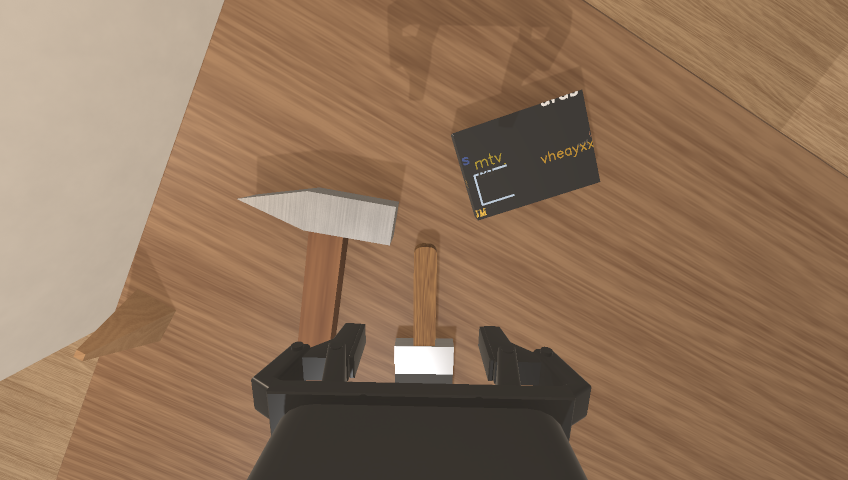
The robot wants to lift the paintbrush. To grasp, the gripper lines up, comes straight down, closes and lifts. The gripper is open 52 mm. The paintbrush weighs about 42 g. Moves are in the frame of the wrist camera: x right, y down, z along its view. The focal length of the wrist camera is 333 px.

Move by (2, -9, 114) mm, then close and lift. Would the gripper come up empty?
No

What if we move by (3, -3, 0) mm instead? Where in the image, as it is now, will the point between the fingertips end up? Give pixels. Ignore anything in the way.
(429, 328)

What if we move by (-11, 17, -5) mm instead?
(397, 375)
